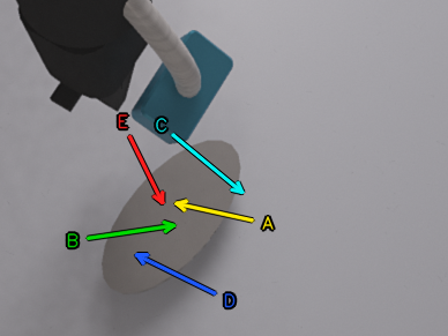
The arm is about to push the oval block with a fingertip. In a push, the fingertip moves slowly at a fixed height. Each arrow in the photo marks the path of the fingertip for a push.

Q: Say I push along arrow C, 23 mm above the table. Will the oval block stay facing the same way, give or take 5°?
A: No

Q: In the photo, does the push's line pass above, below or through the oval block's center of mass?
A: Above it

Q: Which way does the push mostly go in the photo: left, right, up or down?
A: right
